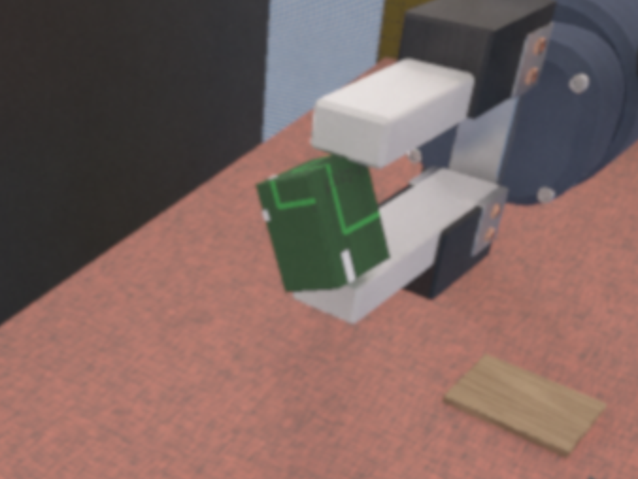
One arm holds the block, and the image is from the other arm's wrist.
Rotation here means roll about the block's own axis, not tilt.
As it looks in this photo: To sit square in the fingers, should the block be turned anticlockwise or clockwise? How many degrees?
clockwise, 26 degrees
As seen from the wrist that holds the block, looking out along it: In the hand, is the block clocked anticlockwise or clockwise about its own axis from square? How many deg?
clockwise, 26 degrees
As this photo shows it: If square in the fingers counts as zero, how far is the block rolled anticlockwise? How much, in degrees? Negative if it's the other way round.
26
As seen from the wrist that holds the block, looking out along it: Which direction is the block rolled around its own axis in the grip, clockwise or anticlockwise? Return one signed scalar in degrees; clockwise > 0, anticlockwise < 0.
26
